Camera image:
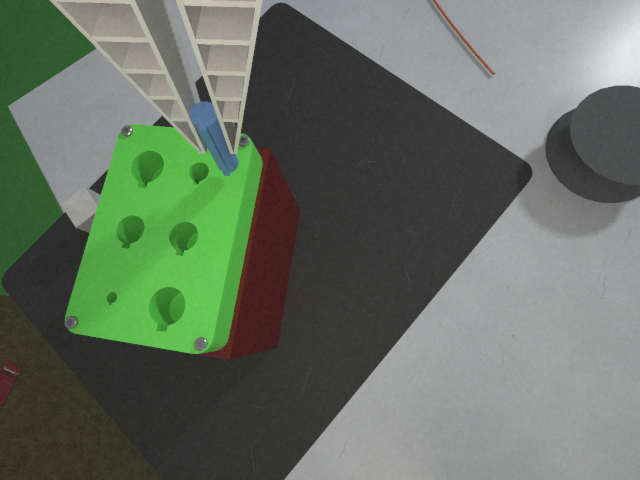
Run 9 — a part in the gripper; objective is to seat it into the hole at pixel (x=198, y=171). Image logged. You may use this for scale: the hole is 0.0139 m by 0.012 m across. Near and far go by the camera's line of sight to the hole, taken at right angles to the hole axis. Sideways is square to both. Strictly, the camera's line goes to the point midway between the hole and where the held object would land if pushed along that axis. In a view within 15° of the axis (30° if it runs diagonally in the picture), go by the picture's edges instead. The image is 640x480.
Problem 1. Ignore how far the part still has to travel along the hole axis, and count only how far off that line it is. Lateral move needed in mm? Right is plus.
-16 mm
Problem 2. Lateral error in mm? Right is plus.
16 mm
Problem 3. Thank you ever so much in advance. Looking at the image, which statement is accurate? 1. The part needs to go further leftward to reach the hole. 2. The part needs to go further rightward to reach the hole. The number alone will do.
1
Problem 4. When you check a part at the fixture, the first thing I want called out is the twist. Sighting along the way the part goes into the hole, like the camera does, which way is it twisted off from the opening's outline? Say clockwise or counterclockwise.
counterclockwise
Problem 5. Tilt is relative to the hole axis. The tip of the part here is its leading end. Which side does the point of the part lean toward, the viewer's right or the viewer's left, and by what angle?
The viewer's left, 5°
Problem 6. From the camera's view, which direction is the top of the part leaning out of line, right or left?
Right
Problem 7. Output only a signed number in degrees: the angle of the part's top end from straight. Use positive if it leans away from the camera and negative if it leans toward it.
-6
